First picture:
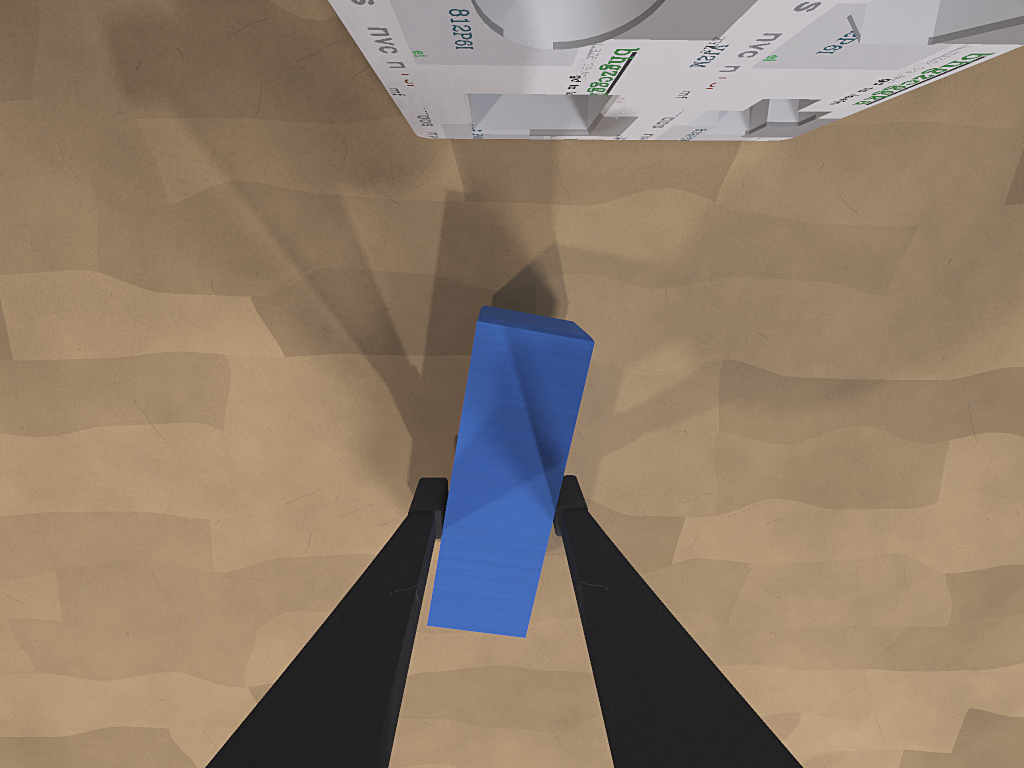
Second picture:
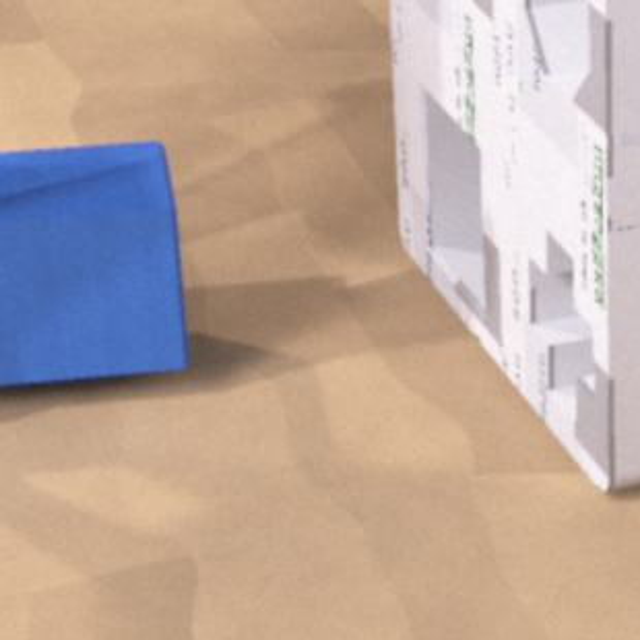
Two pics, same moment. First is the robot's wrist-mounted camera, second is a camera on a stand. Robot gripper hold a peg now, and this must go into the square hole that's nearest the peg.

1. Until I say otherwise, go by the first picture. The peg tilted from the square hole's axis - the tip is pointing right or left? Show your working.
Tip at [532, 319]
50 mm back along its center line: [505, 460]
If it were straight, that would be at [531, 462]
The difference has a component of 26.1 px left
At about 2.86 px/mm, that's 26.1 / 2.86 = 9.1 mm
Its rear end leans asin(9.1 / 50) = 10° that way, so its tip points right
=> Right
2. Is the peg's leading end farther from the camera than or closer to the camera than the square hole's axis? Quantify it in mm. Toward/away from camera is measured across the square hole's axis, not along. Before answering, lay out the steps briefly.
The first picture: tip at [532, 319], square hole at [535, 117]
The second picture: tip at [177, 252], square hole at [451, 200]
Let g be the gap along the axis, d the offset away from the first picture's camera, and s the offset to the right in the first picture
s ≈ -0.1 mm
In the first picture it looks 56.3 mm out along the axis: 0.97 g + 0.25 d = 56.3
In the second picture it looks 1.9 mm across the axis (down is positive): 0.94 d + 0.35 s = 1.9
Solving: g = 57.5 mm, d = 2.1 mm
=> 2.1 mm farther
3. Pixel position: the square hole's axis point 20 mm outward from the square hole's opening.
[534, 192]
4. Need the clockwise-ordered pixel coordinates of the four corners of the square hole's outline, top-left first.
[466, 94], [615, 96], [587, 134], [473, 133]
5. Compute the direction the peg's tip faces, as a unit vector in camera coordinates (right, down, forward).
[0.18, -0.95, -0.26]
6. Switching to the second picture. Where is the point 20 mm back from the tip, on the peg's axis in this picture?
[74, 261]
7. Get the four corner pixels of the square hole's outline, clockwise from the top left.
[420, 86], [479, 151], [483, 315], [426, 246]
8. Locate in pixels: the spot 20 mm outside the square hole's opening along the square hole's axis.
[358, 214]
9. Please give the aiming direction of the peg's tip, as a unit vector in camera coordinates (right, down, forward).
[0.96, -0.10, 0.24]
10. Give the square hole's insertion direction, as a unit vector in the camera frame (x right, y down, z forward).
[0.90, -0.18, 0.39]
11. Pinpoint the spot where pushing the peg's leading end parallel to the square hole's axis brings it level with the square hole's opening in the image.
[452, 209]
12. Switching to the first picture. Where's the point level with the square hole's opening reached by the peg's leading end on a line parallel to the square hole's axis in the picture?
[534, 119]
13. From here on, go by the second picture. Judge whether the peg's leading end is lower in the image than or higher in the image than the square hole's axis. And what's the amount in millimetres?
1.9 mm lower
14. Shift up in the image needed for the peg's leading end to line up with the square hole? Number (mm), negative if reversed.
1.9
